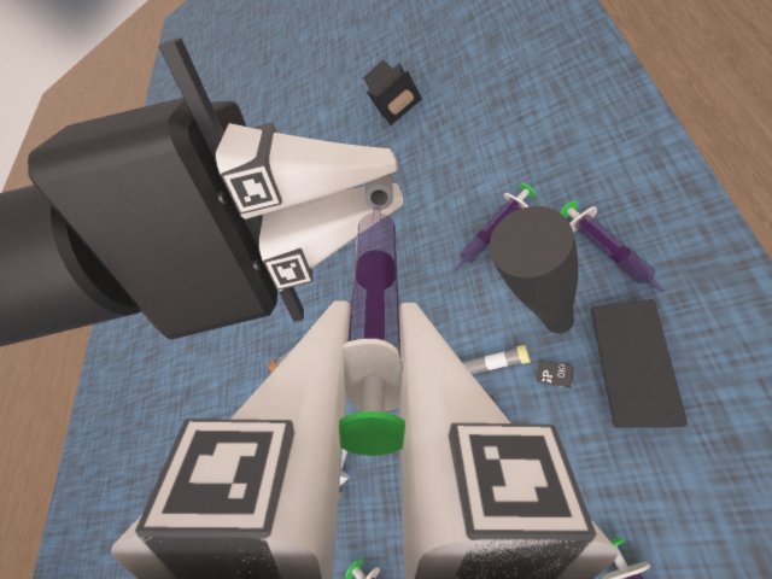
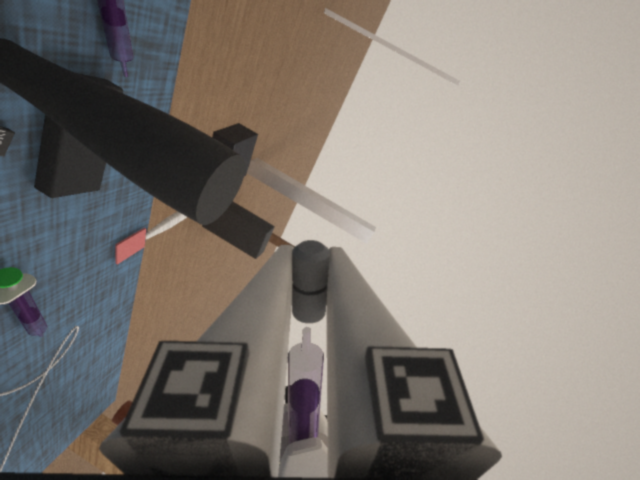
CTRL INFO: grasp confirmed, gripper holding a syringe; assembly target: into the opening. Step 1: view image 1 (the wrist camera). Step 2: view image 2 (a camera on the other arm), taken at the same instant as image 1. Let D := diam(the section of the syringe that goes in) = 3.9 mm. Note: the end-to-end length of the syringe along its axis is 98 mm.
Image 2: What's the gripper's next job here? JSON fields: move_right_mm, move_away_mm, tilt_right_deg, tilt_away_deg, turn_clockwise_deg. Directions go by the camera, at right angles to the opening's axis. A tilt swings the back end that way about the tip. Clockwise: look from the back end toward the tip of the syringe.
{"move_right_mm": 0.5, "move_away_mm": 0.8, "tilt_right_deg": 0, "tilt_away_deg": 0, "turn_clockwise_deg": 0}
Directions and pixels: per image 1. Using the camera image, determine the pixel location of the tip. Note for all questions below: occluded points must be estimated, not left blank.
(377, 209)
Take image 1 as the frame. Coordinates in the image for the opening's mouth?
(379, 197)
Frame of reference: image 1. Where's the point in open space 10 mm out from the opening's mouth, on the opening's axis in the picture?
(378, 210)
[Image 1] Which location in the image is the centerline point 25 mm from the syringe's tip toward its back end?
(376, 245)
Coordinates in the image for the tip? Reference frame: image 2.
(306, 329)
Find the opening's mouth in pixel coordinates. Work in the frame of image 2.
(308, 311)
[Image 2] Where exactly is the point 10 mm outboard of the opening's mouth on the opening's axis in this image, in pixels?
(308, 331)
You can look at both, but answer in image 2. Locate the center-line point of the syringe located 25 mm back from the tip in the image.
(305, 373)
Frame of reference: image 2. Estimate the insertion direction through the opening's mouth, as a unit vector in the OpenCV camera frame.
[0.04, -0.86, -0.51]
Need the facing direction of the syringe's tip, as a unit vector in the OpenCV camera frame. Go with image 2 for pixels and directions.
[0.05, -0.86, -0.51]
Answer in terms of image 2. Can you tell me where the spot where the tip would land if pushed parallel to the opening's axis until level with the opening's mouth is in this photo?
(307, 312)
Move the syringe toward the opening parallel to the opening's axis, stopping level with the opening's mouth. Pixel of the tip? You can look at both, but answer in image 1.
(377, 199)
